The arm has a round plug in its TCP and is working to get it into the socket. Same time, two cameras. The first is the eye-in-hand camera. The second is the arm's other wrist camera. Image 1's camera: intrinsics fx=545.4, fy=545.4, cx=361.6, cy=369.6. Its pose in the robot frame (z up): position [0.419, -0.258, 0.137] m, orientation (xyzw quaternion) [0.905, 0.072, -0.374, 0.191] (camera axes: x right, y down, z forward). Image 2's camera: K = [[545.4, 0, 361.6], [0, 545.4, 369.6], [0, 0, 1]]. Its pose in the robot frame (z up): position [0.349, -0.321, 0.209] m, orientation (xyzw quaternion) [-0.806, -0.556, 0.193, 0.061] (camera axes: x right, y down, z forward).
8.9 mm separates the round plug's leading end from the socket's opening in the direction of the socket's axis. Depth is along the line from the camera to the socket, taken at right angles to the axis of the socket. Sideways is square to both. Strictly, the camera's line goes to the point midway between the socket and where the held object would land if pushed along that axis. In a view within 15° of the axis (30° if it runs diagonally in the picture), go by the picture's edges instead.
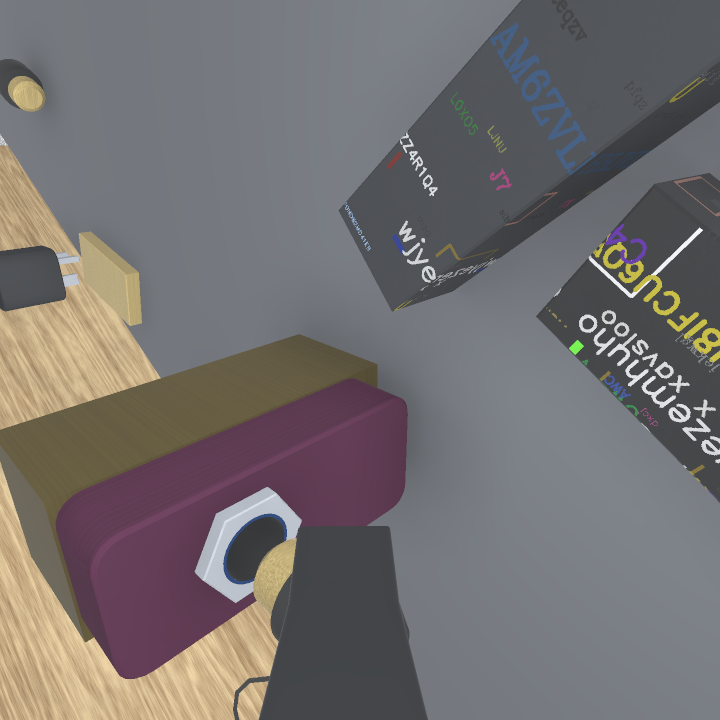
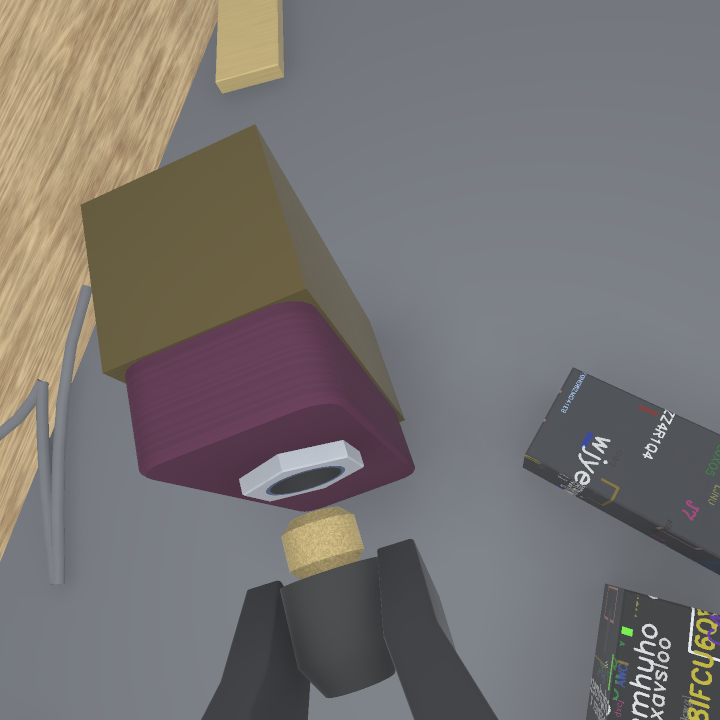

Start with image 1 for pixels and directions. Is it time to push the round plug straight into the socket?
Yes. It's lined up and straight, so push it straight in.
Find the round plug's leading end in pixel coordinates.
(276, 566)
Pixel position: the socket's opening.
(256, 548)
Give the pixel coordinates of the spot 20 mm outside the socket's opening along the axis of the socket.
(304, 589)
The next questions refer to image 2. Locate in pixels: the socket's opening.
(306, 480)
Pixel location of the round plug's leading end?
(315, 515)
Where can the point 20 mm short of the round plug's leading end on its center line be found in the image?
(337, 599)
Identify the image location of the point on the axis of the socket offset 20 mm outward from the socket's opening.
(327, 560)
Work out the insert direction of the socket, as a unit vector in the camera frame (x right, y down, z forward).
[-0.29, -0.88, 0.38]
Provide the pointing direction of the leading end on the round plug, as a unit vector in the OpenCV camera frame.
[-0.29, -0.88, 0.38]
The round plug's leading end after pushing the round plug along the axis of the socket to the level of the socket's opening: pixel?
(306, 480)
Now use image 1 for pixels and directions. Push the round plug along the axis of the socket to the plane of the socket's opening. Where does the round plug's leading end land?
(256, 548)
